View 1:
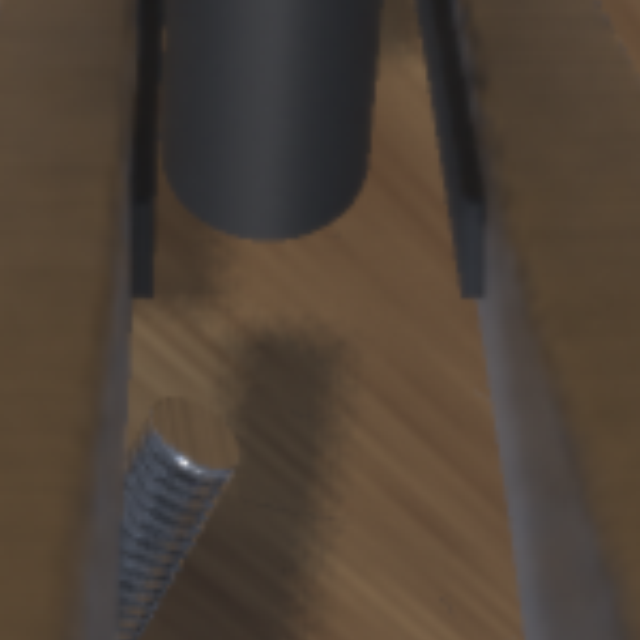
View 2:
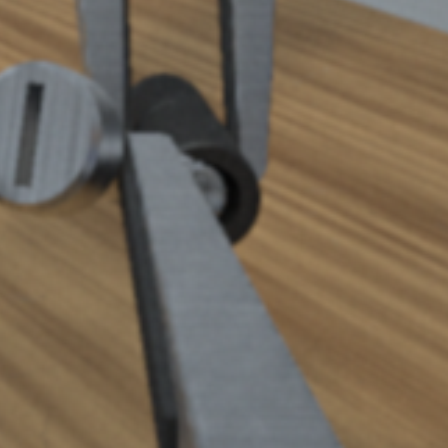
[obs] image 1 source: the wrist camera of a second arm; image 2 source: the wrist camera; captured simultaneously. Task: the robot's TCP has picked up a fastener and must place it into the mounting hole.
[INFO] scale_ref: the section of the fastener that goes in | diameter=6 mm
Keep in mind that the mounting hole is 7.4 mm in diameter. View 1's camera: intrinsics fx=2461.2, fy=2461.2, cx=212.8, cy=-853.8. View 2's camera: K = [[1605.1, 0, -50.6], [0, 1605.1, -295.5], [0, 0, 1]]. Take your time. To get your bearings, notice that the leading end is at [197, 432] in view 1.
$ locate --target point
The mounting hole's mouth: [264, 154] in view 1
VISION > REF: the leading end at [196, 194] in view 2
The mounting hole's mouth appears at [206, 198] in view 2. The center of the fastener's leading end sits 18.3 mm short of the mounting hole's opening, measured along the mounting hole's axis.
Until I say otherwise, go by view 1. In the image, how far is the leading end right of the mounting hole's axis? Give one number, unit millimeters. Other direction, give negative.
-3.1
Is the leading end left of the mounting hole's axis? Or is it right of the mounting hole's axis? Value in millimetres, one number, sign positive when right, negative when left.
-3.1
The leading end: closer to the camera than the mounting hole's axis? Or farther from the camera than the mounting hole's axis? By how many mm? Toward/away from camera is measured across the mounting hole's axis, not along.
4.8 mm closer
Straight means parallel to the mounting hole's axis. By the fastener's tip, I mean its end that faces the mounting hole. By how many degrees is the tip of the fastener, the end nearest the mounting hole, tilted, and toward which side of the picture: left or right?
25° to the right
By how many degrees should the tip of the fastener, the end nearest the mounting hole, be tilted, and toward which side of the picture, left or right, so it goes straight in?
25° to the left
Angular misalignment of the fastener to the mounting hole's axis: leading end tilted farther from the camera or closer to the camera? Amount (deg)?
22° farther
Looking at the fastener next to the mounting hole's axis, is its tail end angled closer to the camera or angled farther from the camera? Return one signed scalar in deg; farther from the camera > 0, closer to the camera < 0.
-22
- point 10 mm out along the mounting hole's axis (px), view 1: [258, 270]
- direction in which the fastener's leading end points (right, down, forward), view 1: [0.47, -0.88, -0.13]
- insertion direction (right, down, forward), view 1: [0.03, -0.87, -0.49]
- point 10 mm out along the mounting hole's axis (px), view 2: [219, 222]
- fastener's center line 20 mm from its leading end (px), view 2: [115, 165]
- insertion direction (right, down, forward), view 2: [0.03, 0.06, 1.00]
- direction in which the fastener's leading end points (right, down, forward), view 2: [0.47, 0.37, 0.80]
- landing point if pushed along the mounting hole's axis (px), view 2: [175, 152]
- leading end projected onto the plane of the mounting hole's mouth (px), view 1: [205, 225]
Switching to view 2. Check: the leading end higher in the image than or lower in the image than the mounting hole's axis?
higher
